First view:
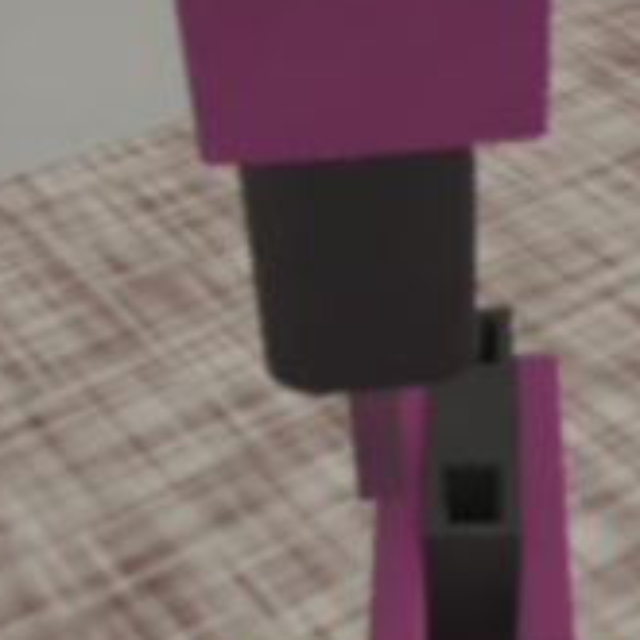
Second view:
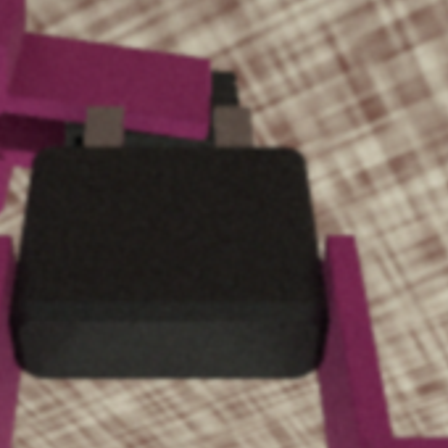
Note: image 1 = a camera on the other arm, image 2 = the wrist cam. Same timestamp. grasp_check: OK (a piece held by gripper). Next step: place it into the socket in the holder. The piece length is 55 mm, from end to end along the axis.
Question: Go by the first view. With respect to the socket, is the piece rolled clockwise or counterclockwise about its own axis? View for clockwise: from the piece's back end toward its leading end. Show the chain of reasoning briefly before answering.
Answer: Across its leading end, its midline runs from (346, 397) to (389, 393)
Matched to the socket, that would run from (346, 395) to (389, 395)
So it's rolled about 8° counterclockwise
=> counterclockwise
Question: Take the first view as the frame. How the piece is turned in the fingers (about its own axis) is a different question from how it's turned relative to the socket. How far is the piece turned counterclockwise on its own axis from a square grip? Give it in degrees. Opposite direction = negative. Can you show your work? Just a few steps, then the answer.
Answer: Across its leading end, its midline runs from (346, 397) to (389, 393)
Square in the fingers, that would run from (346, 397) to (389, 393)
So it's rolled about 0°
=> 0
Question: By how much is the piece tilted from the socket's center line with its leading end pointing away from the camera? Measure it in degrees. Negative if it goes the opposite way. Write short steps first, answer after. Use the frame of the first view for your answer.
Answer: If it were straight, the piece would be seen about 51° from end-on
It's seen about 49° from end-on
Its back end leans 51 - 49 = 2° closer to the camera, so its leading end points farther from the camera
=> 2
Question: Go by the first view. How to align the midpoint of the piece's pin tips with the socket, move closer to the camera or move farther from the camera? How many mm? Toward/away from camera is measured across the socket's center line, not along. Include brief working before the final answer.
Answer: The first view: leading end at (368, 395), socket at (471, 410)
The second view: leading end at (169, 114), socket at (154, 154)
Let g be the gap along the axis, d the offset away from the first view's camera, and s the offset to the right in the first view
s ≈ -9.3 mm
In the first view it looks 1.4 mm out along the axis: 0.77 g + 0.64 d + 0.03 s = 1.4
In the second view it looks 2.9 mm across the axis (right is positive): 0.99 d - 0.1 s = 2.9
Solving: g = 0.5 mm, d = 2.0 mm
=> 2.0 mm closer
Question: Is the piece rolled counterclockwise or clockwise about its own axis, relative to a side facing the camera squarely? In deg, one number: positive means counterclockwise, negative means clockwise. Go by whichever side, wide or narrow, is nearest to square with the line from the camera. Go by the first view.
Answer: 2
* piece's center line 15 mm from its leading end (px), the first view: (357, 261)
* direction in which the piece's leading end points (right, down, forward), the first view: [0.01, 0.73, 0.69]
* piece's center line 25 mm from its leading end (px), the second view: (169, 208)
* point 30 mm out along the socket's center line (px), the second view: (157, 271)
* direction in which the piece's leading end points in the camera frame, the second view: [0.00, -0.72, 0.70]
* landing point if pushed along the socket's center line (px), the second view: (168, 112)
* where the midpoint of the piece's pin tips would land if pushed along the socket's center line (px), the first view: (368, 400)
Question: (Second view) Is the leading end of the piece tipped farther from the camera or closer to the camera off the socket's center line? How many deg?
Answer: 1 deg farther
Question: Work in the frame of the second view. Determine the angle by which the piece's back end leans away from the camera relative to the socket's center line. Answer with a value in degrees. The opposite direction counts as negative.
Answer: -1
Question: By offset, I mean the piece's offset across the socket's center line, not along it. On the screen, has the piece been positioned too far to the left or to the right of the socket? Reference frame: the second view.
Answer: It has been positioned too far to the right.
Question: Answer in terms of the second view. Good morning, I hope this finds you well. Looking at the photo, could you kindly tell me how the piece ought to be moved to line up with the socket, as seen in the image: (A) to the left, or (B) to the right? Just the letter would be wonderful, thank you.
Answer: A
